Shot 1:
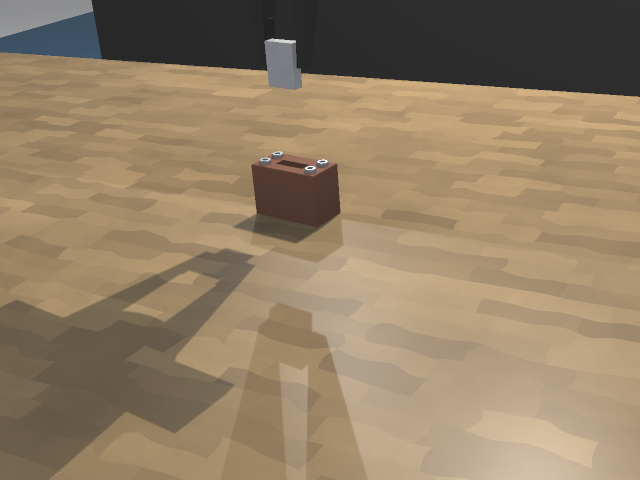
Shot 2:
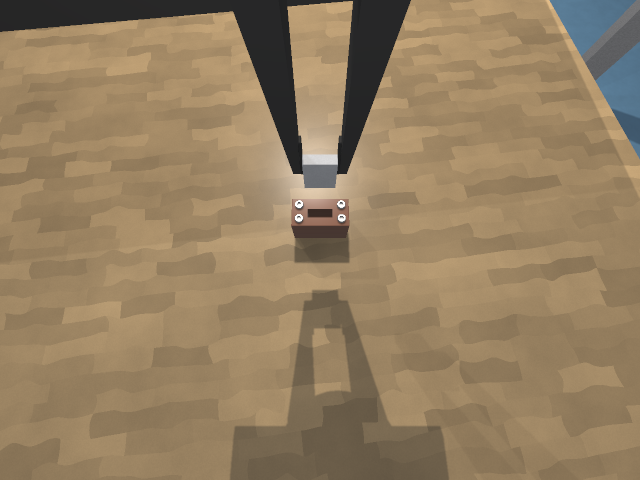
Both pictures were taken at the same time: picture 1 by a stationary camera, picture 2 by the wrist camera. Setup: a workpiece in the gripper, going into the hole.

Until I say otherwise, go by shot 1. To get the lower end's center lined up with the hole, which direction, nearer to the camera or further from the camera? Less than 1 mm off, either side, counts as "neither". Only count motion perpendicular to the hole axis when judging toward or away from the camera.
neither
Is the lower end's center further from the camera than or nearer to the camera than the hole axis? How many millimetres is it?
0.0 mm
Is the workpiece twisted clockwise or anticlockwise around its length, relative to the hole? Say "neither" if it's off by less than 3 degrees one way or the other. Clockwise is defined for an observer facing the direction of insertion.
neither
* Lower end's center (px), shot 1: (285, 86)
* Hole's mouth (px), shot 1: (292, 164)
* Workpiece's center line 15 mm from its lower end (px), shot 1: (282, 57)
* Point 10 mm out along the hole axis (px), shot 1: (290, 146)
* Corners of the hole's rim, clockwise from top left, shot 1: (275, 163), (283, 159), (309, 164), (302, 168)
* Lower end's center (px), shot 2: (319, 183)
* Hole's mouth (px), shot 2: (320, 213)
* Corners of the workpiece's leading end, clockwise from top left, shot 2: (304, 179), (335, 179), (335, 188), (304, 188)
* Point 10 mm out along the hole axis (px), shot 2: (320, 207)
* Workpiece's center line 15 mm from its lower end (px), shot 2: (319, 168)
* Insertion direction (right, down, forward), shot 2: [0.00, 0.30, 0.95]
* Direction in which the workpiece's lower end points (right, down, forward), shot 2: [0.00, 0.30, 0.95]
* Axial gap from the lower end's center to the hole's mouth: 41.7 mm
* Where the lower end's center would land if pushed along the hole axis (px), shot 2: (320, 213)
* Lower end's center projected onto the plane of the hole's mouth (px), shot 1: (292, 164)
